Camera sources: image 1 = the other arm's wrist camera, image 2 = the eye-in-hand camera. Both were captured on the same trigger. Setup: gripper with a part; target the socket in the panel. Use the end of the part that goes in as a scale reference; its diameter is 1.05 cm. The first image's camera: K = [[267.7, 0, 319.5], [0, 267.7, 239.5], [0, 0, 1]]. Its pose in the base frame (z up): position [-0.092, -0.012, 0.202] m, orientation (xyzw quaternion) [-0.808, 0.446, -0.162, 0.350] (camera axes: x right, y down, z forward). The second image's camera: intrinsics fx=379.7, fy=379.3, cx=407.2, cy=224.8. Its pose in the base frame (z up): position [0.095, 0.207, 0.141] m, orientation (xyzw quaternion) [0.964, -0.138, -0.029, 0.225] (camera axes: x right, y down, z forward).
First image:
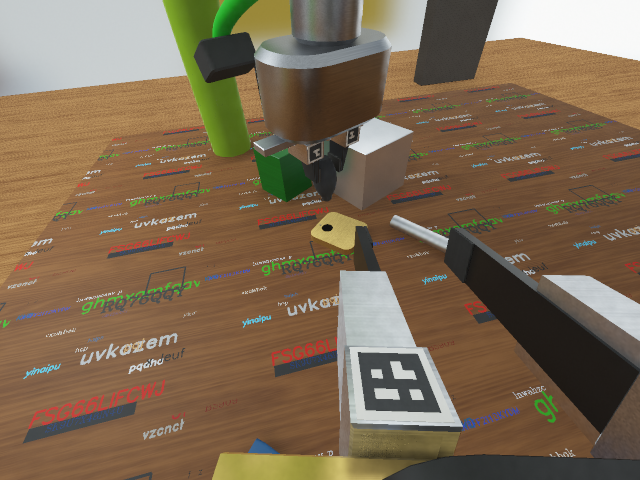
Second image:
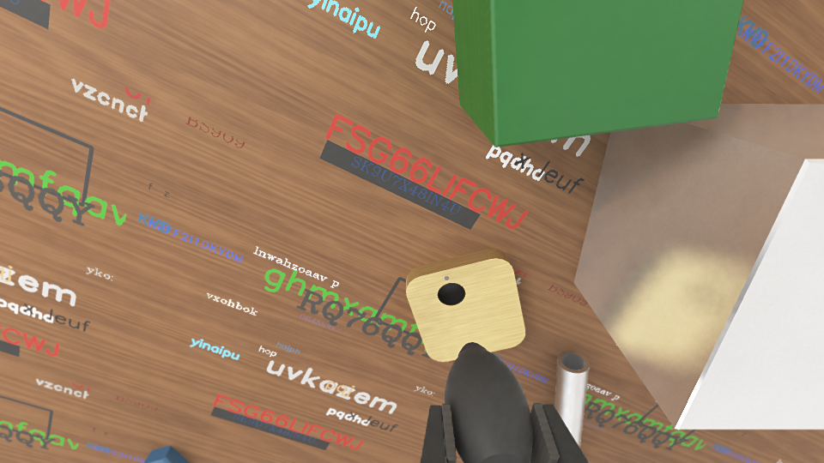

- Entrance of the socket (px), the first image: [327, 227]
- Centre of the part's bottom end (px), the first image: [327, 199]
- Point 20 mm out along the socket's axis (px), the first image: [326, 213]
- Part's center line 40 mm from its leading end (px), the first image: [322, 161]
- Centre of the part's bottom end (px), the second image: [471, 350]
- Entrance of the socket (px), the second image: [451, 294]
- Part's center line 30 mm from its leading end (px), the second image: [489, 423]
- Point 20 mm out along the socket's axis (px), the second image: [457, 326]
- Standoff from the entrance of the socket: 34.7 mm
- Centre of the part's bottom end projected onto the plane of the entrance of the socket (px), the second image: [458, 290]
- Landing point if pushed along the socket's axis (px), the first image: [328, 225]
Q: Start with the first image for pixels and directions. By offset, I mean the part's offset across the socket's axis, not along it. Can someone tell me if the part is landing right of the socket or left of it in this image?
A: It's landing right of it.
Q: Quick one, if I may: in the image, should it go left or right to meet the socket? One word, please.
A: left
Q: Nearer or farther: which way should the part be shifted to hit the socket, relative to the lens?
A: Nearer
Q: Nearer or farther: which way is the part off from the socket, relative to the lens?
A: Farther
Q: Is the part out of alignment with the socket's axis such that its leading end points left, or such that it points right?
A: Right
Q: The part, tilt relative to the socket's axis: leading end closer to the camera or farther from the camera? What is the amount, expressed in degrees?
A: Closer, 4 degrees
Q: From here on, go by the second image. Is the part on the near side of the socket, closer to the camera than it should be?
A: Yes
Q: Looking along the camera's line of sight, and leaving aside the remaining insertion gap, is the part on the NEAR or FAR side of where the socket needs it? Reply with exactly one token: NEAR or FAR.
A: NEAR
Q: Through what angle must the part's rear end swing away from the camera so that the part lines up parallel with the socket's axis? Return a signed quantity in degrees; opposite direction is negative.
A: +6
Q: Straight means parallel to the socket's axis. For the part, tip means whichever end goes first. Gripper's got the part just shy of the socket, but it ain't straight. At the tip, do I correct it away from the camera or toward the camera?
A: Toward
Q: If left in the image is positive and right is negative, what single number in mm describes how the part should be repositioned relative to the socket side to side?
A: +3.4 mm
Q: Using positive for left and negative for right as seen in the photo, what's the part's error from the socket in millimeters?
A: -3.4 mm
